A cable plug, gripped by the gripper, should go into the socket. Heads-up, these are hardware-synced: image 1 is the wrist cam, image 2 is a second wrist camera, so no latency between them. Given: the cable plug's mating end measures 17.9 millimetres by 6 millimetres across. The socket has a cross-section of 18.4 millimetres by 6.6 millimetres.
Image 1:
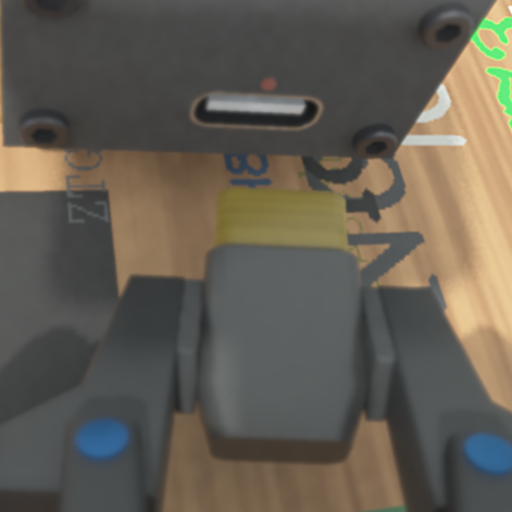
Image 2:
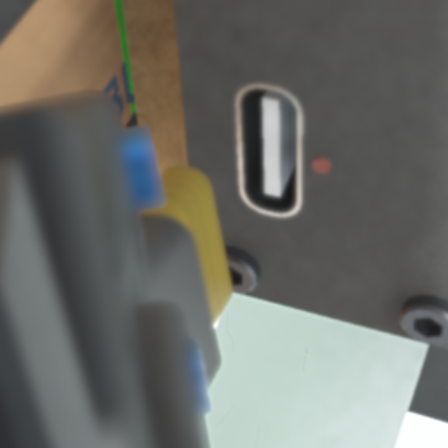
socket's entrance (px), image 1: [257, 111]
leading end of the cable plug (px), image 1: [280, 200]
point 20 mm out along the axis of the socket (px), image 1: [280, 231]
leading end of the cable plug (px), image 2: [197, 236]
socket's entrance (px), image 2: [269, 153]
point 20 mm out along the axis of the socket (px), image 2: [205, 276]
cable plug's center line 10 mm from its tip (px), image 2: [160, 289]
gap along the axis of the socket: 13 mm
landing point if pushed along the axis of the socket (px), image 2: [237, 163]
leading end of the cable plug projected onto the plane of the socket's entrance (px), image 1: [266, 129]

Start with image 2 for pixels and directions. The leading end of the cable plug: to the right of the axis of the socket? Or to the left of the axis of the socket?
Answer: left

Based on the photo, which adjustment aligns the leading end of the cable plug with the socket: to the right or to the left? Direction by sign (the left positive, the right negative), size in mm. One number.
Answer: -3

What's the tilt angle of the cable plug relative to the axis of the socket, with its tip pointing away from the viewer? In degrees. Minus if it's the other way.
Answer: 9

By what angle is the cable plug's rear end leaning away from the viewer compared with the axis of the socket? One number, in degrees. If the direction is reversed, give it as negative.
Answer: -9

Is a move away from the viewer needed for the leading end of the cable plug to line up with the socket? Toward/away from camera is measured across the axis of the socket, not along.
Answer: no

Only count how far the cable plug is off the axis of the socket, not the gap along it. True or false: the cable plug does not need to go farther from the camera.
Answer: True

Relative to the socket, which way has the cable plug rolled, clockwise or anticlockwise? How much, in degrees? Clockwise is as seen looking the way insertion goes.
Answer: anticlockwise, 11°

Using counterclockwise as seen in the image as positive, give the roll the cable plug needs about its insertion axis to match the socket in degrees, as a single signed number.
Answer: -11

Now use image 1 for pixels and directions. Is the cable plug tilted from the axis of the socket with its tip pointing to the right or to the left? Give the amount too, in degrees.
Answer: right, 9°
